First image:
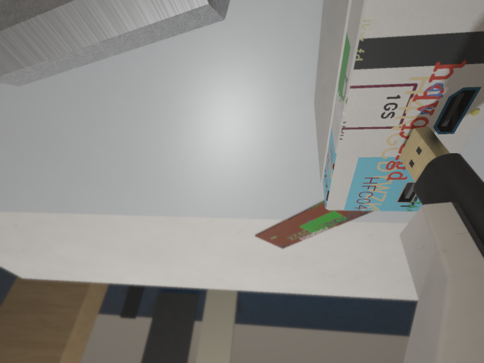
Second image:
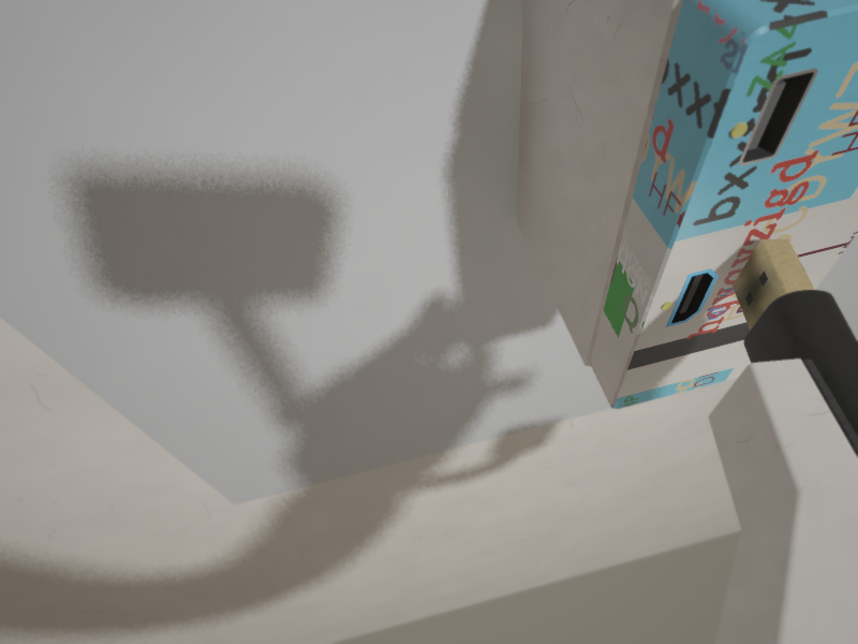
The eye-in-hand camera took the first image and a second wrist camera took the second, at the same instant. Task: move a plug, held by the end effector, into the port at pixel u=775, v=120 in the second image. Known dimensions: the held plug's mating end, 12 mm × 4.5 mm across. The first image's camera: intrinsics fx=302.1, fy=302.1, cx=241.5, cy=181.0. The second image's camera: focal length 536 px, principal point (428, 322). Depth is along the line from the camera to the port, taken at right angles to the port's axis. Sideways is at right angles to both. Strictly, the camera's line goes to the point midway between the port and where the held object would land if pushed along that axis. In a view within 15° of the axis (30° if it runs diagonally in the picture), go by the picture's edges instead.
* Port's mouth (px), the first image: (409, 192)
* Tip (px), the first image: (412, 142)
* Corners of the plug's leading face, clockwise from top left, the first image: (413, 127), (428, 125), (412, 155), (398, 157)
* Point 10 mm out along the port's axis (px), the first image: (416, 216)
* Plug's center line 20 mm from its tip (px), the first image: (452, 196)
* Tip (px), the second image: (758, 262)
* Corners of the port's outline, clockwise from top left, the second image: (777, 79), (815, 70), (773, 155), (741, 163)
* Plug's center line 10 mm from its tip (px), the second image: (779, 309)
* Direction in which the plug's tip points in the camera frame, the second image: [0.02, -0.81, 0.58]
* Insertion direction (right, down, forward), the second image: [-0.22, -0.78, 0.59]
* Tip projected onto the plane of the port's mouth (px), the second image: (751, 254)
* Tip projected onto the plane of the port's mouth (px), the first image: (411, 137)
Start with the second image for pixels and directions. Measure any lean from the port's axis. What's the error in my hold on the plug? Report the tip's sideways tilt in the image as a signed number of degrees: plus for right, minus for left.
10.0°
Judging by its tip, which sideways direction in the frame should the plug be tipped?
Left
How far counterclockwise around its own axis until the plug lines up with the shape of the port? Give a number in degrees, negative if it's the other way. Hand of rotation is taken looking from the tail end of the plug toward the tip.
3.1
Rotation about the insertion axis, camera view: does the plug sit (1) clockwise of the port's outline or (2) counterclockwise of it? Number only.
1
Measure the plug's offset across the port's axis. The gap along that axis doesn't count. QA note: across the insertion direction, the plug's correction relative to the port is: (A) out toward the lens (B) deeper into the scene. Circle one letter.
A
